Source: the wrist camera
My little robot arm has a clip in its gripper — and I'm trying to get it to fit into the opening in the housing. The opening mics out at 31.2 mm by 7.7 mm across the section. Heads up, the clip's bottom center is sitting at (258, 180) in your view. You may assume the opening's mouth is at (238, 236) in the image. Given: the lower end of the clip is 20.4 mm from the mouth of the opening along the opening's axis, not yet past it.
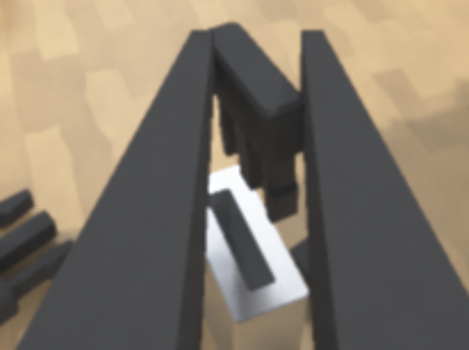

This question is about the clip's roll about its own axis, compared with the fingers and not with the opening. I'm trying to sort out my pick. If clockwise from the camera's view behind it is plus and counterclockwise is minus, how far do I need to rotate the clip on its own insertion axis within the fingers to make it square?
26°
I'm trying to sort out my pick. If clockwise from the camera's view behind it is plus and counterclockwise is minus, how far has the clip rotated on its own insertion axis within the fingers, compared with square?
-26°
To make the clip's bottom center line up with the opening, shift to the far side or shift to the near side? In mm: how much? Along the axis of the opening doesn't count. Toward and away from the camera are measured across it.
2.3 mm to the near side
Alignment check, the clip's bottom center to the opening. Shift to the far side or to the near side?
Near side
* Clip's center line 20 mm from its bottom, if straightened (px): (261, 124)
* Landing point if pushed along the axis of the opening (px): (255, 229)
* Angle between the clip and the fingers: 92°
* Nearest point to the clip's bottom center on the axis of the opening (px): (240, 187)
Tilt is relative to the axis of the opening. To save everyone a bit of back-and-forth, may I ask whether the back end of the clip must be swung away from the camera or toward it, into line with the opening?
Toward
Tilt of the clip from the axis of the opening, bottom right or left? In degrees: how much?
6° right
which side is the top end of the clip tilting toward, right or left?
left
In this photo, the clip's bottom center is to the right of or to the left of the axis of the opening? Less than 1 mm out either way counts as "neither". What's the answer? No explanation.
Right
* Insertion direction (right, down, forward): [-0.03, 0.77, 0.64]
